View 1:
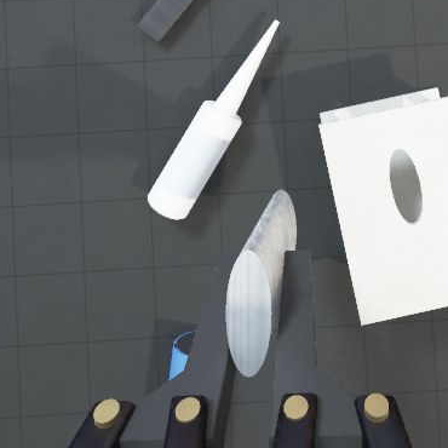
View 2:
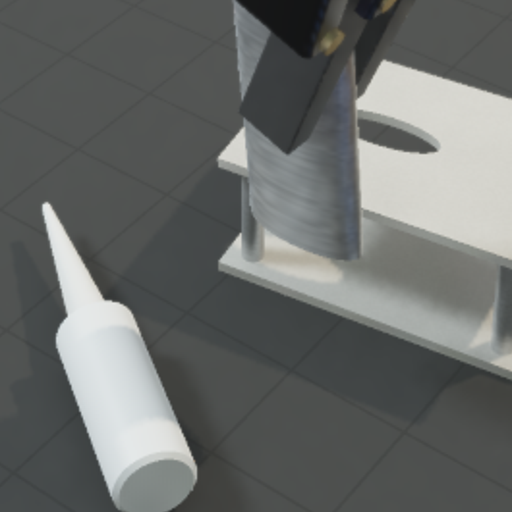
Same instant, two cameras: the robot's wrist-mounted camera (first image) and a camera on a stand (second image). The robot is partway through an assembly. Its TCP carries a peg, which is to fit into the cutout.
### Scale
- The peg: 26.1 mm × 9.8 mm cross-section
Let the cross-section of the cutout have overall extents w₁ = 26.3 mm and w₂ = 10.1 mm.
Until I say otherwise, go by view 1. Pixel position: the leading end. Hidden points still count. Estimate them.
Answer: [281, 230]

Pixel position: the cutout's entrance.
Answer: [406, 186]

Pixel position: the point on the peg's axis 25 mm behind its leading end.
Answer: [271, 256]

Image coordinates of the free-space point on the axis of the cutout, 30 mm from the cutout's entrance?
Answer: [421, 215]

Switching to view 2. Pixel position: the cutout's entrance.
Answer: [382, 130]

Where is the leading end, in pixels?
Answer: [306, 230]

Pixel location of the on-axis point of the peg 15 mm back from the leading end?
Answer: [302, 169]

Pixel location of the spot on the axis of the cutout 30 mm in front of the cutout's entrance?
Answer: [388, 14]

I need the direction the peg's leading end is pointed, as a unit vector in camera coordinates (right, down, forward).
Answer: [0.08, 0.86, 0.50]

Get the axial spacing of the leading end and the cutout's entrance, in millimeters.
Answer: 7

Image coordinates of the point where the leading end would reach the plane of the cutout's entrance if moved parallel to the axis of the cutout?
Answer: [305, 258]

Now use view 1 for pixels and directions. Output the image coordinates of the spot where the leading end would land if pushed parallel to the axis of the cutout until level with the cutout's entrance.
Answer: [283, 223]

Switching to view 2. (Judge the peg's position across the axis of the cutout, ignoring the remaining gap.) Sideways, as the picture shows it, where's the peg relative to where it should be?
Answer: Too far left

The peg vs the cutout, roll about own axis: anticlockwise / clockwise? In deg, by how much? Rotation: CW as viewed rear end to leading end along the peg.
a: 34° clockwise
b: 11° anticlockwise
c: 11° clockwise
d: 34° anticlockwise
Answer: c

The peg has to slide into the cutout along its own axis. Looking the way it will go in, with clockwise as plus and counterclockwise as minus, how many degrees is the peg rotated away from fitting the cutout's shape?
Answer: +11°

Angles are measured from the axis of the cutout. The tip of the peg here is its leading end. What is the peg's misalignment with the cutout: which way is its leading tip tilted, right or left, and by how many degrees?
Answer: Right, 4 degrees

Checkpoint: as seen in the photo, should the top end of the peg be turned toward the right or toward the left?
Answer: right

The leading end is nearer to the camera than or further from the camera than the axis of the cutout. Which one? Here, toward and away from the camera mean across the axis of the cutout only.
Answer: Nearer

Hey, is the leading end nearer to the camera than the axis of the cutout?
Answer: Yes
